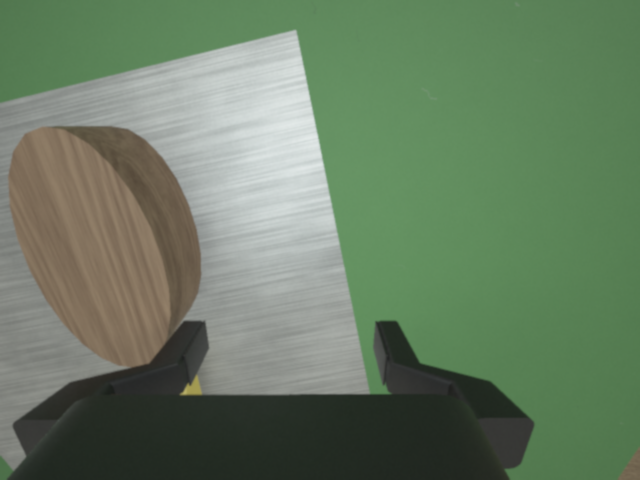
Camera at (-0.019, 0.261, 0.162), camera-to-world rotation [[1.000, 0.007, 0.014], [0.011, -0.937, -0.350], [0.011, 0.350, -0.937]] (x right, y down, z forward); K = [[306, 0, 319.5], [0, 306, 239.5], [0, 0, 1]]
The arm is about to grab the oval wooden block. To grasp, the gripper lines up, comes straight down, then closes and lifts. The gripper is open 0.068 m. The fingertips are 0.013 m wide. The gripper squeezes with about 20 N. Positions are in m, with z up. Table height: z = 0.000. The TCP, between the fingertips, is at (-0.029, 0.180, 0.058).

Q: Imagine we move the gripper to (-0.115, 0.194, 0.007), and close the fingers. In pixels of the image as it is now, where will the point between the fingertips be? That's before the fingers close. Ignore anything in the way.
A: (140, 253)

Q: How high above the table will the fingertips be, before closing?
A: 0.007 m

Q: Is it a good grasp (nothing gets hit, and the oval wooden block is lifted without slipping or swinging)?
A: Yes

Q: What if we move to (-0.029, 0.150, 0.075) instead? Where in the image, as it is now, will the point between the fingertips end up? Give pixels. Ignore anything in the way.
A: (289, 426)

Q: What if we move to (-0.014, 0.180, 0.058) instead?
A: (328, 334)
